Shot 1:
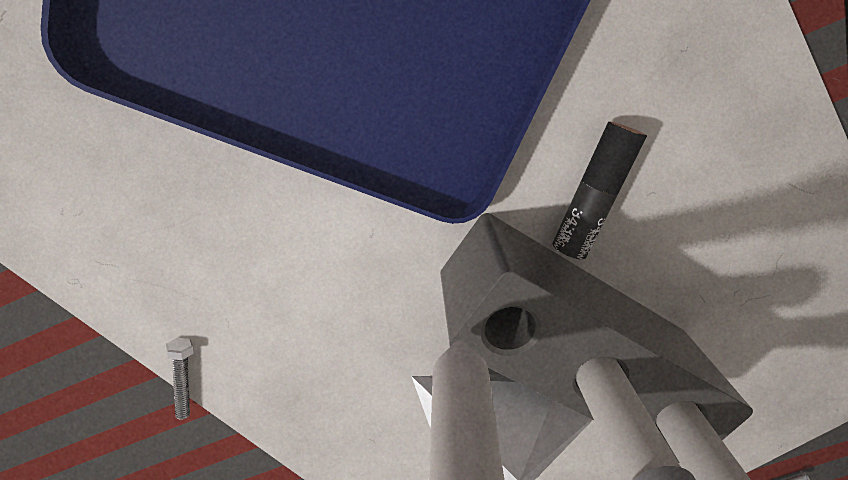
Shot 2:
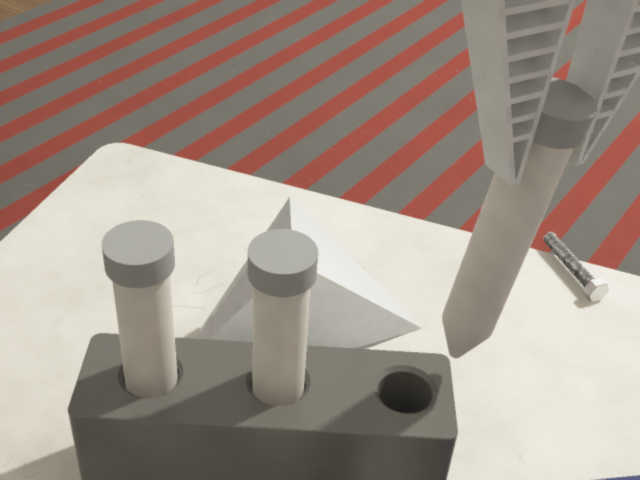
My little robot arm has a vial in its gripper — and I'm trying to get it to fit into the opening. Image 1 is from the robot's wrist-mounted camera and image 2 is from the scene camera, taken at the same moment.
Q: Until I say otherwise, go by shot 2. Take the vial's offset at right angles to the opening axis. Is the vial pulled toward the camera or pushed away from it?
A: pushed
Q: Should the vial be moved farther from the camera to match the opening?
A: No
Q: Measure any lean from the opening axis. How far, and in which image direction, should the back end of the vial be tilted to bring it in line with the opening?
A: 7° to the left
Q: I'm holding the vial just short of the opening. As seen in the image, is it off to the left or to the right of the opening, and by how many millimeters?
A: To the right, 16.3 mm
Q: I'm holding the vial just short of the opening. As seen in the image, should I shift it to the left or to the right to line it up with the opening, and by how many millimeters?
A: To the left, 16.3 mm
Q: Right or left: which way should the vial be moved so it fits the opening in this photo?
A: left
